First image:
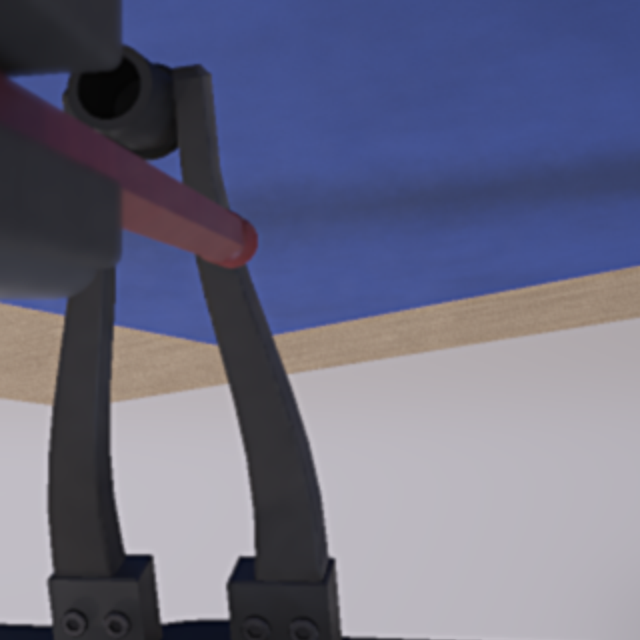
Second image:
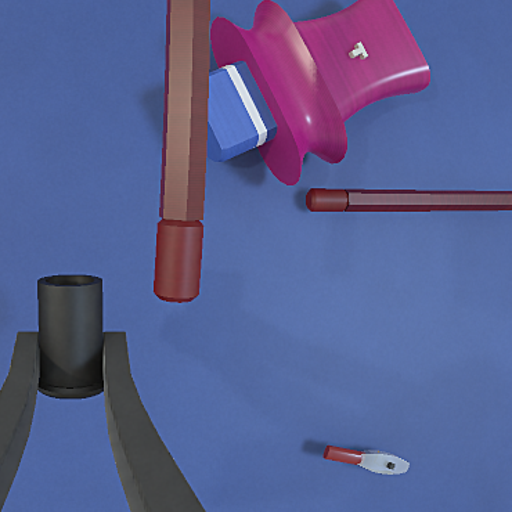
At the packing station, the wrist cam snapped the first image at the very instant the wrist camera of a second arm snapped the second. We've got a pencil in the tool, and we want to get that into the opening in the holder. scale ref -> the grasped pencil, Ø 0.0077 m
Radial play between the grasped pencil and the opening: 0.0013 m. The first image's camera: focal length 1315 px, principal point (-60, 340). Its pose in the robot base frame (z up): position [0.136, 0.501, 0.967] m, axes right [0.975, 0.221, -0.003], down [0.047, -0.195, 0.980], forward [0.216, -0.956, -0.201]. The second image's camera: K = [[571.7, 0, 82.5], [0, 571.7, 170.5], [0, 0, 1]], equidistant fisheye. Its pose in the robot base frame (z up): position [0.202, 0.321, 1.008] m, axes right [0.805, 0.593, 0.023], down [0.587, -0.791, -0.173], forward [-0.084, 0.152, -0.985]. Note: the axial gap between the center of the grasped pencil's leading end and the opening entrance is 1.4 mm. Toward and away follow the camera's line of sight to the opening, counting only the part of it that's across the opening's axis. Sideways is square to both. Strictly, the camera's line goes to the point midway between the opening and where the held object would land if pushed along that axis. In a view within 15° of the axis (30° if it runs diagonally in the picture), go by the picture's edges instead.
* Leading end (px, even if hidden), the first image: (232, 242)
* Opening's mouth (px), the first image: (108, 86)
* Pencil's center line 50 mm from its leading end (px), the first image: (166, 211)
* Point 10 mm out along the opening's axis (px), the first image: (88, 73)
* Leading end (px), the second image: (175, 298)
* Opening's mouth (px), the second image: (69, 280)
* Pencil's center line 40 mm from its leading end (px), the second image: (187, 57)
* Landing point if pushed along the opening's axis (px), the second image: (175, 306)
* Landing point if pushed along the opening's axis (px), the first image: (234, 242)
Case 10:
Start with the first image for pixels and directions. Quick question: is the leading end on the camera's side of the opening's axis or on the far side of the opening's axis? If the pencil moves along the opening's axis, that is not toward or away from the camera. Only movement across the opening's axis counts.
Camera's side
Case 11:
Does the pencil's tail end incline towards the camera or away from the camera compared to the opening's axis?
Towards
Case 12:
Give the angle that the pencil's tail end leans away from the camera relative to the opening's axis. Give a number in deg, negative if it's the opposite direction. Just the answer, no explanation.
-3
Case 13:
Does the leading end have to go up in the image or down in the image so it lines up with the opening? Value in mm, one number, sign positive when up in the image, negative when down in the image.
11
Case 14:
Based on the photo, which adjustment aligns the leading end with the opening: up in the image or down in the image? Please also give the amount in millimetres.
Up, 11 mm
